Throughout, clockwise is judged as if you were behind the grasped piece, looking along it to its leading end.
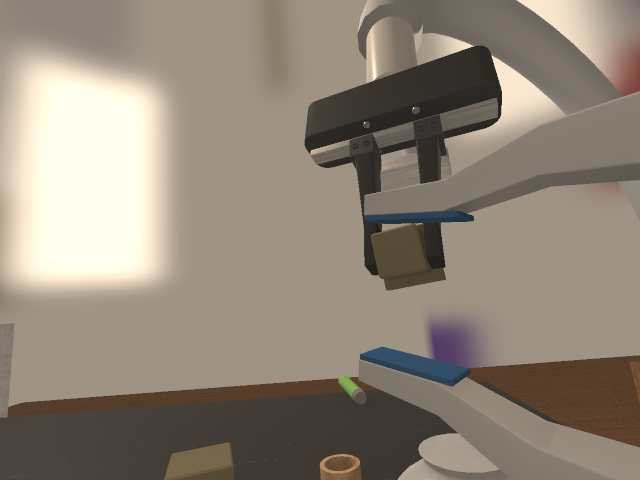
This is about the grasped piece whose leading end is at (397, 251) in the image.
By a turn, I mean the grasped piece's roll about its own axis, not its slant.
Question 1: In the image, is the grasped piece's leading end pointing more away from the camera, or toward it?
toward
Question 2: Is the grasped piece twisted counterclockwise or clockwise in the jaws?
clockwise
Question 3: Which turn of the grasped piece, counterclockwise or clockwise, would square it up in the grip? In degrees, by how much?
counterclockwise, 5°
